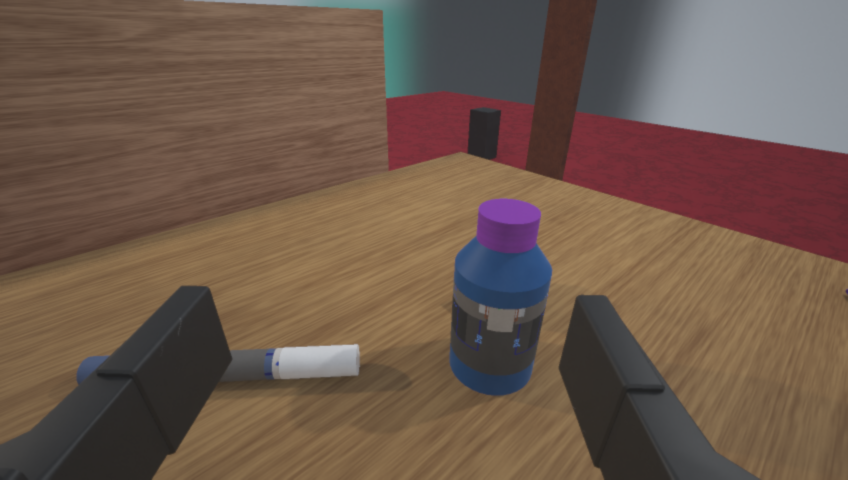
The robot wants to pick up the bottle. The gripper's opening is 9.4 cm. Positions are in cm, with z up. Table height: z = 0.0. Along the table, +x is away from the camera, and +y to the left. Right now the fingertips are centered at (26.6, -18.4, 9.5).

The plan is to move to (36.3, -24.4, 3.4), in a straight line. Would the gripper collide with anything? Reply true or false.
false

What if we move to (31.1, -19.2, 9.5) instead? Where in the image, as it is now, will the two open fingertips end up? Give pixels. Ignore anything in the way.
(298, 245) and (548, 250)

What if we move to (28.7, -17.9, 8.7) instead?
(243, 303) and (526, 310)

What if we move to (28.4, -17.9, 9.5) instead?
(233, 287) and (533, 294)
